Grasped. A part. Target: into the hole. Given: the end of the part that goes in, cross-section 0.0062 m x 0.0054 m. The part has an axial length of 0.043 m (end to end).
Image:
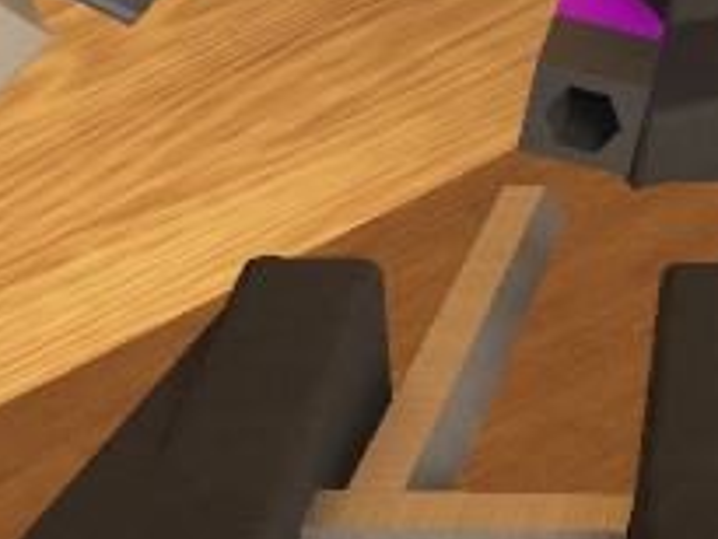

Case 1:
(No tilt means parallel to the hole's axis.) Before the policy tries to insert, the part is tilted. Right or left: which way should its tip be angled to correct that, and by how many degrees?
Left, 4 degrees
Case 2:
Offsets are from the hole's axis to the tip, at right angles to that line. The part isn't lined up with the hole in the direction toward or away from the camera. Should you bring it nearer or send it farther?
Farther
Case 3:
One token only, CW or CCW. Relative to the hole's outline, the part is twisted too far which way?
CCW
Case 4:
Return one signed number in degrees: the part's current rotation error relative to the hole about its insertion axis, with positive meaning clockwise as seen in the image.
-17
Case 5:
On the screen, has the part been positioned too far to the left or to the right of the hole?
It has been positioned too far to the left.
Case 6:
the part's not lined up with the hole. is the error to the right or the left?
to the left
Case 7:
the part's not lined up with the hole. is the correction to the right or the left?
to the right
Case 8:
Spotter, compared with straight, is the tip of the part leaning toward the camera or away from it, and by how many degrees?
Away from the camera, 9°
